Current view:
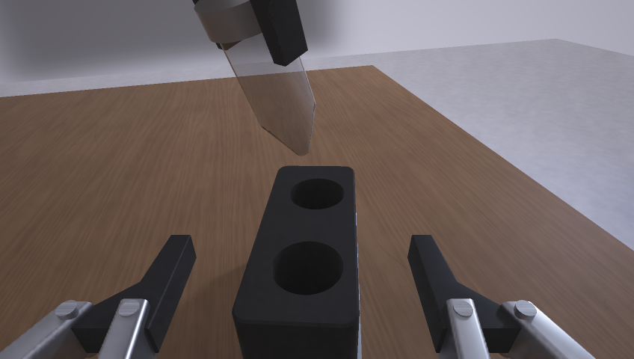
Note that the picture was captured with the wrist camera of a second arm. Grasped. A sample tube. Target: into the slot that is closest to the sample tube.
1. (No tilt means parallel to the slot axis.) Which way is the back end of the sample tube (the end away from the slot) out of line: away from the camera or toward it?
Toward it

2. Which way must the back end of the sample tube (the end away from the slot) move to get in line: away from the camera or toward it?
Away from the camera

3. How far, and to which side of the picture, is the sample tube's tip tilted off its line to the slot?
15° to the right

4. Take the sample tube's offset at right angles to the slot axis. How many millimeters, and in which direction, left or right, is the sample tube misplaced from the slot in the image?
5 mm, left

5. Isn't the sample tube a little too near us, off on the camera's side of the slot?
No

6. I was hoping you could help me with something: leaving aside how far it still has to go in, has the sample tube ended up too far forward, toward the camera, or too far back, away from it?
back
